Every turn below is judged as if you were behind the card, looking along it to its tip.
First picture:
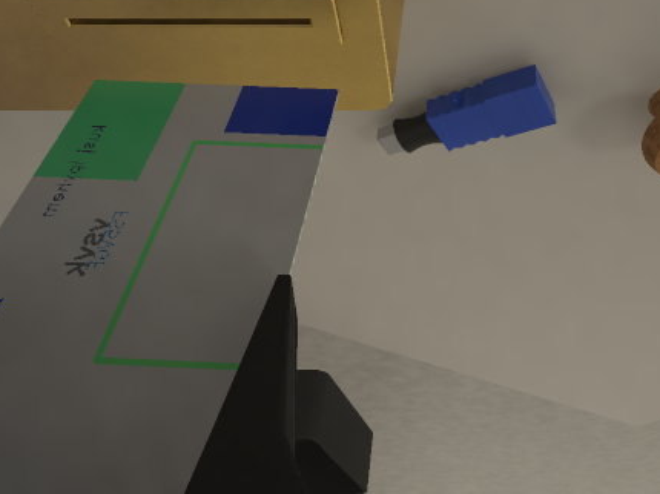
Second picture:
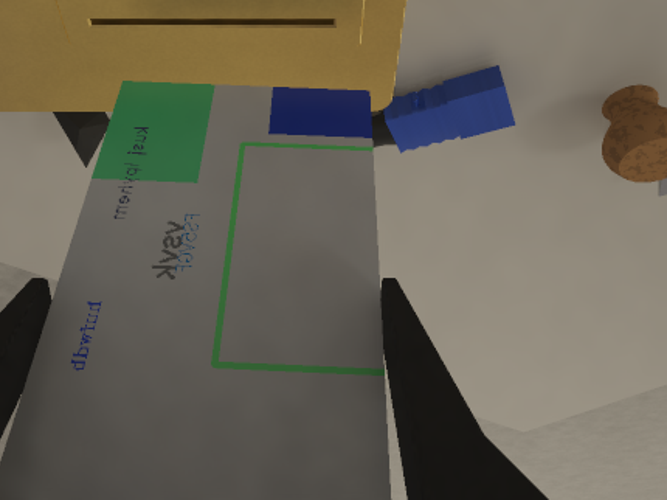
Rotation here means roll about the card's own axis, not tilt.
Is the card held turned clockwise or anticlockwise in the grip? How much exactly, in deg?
Clockwise, 1°

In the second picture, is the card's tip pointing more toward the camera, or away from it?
Away
